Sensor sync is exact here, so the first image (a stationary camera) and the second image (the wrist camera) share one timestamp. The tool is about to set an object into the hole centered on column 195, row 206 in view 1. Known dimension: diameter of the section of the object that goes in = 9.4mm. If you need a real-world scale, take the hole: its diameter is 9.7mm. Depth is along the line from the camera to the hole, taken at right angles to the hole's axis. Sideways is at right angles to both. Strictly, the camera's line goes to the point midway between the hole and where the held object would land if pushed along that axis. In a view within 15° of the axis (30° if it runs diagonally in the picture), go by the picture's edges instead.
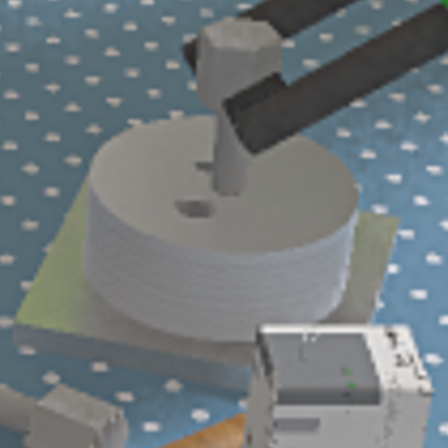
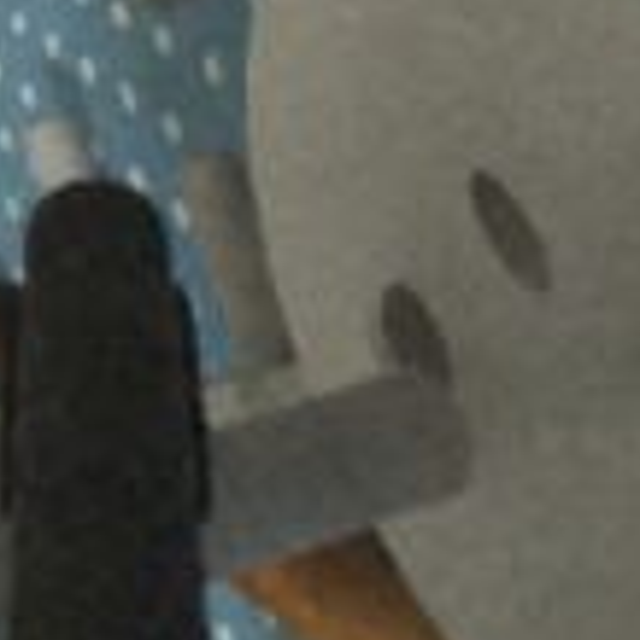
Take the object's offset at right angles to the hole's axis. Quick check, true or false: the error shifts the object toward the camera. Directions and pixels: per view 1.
False
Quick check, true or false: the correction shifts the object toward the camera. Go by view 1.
True
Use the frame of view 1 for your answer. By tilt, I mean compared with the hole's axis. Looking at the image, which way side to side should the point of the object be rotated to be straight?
Left
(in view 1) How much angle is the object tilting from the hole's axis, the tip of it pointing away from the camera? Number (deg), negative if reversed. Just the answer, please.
-2
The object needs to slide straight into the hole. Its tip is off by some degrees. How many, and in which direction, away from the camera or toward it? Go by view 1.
2 degrees, toward the camera.
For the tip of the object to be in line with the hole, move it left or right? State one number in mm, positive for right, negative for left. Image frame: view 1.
-8.1
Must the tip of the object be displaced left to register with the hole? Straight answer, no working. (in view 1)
yes
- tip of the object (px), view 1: (228, 190)
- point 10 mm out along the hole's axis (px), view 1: (199, 174)
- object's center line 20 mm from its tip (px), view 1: (234, 123)
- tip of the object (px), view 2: (440, 427)
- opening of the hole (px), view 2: (406, 345)
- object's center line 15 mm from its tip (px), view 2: (279, 481)
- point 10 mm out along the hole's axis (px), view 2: (308, 382)
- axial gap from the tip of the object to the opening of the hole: 3.9 mm
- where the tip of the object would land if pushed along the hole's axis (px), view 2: (479, 411)
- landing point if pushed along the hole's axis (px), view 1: (227, 202)
